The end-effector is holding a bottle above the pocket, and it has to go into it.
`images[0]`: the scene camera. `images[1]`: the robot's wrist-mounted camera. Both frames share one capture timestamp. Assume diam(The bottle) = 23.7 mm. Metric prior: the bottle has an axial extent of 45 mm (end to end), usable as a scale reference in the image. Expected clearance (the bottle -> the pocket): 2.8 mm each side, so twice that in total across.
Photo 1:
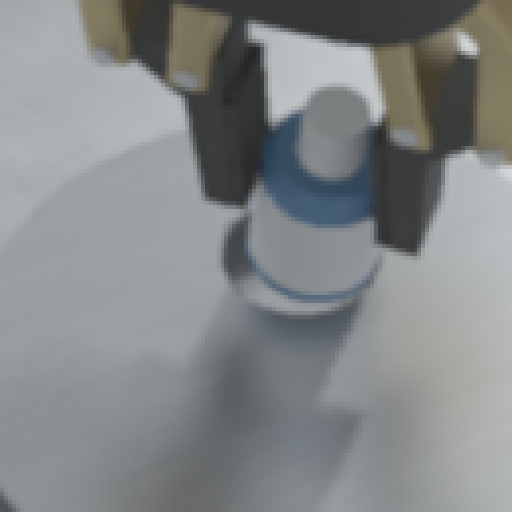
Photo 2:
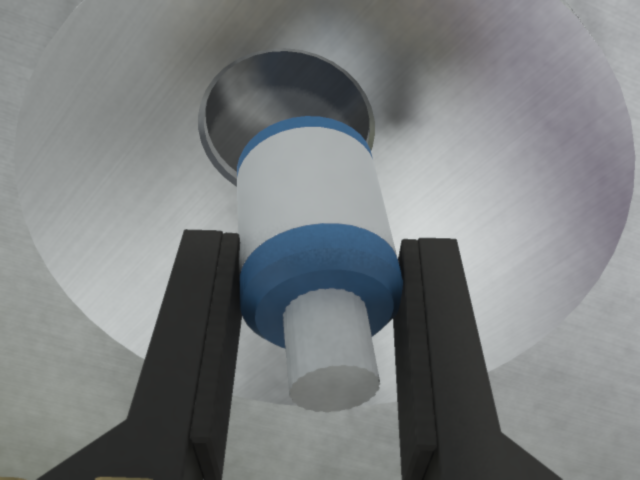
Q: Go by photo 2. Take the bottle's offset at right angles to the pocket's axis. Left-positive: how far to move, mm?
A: 4 mm
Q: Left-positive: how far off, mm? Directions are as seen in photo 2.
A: -4 mm
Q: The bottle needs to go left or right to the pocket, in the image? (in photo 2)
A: Left
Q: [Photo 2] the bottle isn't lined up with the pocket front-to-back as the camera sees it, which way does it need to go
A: forward, toward the camera
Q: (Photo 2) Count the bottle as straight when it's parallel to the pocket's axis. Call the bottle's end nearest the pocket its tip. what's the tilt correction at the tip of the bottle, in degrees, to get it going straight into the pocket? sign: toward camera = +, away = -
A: -6°
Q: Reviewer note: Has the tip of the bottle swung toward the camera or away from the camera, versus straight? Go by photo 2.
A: The tip has swung 6° toward the camera.
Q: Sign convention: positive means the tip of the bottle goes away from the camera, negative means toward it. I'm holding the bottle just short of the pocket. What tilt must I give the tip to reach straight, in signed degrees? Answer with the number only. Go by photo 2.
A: 6
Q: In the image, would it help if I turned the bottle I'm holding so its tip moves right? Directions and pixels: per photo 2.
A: Yes
